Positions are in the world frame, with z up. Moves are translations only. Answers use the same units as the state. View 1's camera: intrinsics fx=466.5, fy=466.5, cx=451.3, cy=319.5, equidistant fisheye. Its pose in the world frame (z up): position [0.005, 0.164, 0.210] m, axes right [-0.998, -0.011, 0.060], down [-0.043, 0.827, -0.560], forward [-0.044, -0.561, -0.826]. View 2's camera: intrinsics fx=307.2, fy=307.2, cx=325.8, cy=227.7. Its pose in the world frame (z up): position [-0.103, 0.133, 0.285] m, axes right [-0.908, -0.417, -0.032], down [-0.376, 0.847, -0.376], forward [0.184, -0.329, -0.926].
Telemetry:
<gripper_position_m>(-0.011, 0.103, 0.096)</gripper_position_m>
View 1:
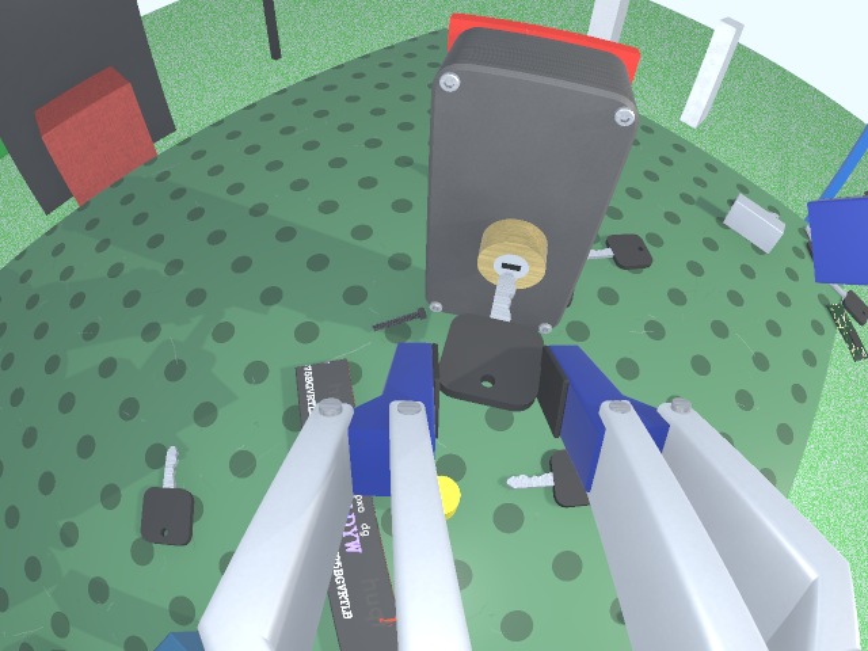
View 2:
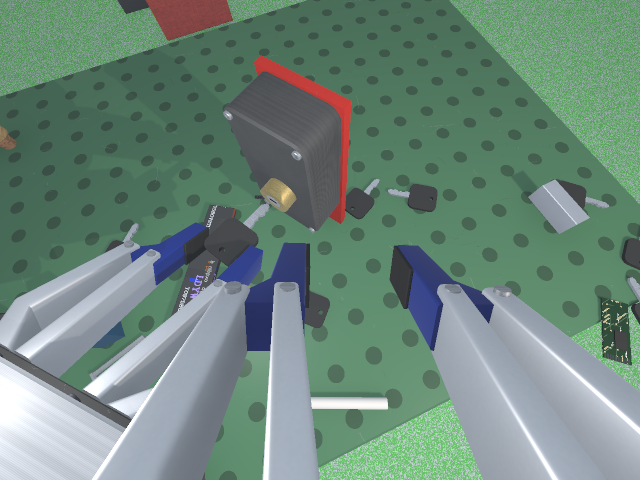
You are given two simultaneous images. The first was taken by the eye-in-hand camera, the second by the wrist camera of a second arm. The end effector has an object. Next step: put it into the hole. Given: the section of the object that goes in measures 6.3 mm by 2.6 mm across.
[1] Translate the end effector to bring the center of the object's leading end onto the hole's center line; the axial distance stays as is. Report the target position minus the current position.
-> (0.000, 0.000, -0.001)

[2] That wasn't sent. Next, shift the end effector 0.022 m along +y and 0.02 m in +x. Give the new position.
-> (0.009, 0.125, 0.096)
